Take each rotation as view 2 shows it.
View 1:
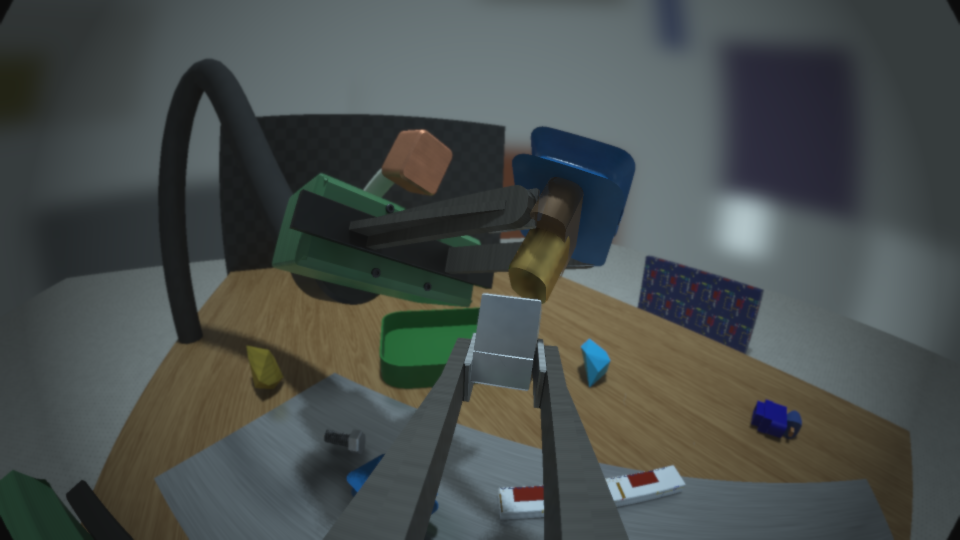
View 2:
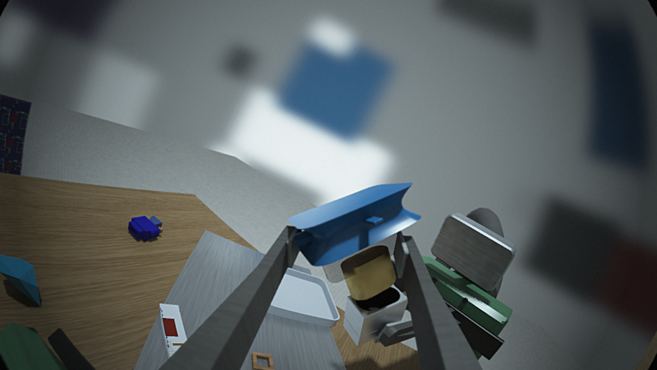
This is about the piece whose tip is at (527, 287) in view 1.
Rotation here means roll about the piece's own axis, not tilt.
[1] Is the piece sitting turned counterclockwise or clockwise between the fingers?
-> Counterclockwise
